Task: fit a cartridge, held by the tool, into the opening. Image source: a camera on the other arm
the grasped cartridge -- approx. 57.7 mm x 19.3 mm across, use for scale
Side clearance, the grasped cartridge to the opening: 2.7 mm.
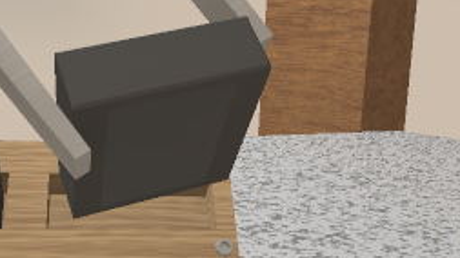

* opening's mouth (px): [132, 202]
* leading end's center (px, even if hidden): [144, 176]
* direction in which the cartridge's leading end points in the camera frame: [-0.12, 0.47, 0.87]
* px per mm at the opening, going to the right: 2.6
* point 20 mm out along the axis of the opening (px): [135, 172]
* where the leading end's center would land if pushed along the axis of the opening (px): [140, 201]
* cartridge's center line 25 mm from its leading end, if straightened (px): [150, 134]
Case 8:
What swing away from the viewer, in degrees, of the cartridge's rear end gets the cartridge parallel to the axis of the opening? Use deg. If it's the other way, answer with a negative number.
6
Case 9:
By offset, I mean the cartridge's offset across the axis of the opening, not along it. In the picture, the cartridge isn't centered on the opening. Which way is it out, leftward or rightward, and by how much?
Rightward, 3.2 mm
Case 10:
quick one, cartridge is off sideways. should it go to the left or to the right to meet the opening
to the left
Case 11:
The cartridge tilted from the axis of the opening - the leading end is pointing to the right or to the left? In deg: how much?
1° left
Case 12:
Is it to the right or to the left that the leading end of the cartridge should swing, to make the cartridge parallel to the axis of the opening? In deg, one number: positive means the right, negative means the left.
1
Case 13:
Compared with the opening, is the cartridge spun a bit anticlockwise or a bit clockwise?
anticlockwise
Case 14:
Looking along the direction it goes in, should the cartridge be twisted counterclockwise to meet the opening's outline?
No.
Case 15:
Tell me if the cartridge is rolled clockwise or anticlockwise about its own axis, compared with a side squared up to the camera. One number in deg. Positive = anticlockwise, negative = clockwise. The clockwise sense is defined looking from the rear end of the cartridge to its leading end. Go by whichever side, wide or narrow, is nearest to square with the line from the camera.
27
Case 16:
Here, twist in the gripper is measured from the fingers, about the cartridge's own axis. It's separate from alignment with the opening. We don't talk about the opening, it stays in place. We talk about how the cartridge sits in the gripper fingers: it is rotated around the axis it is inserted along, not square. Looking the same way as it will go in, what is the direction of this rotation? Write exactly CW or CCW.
CW
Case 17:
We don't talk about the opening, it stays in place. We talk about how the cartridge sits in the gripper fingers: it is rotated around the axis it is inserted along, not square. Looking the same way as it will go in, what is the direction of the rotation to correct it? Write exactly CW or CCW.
CCW
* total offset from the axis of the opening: 3.3 mm
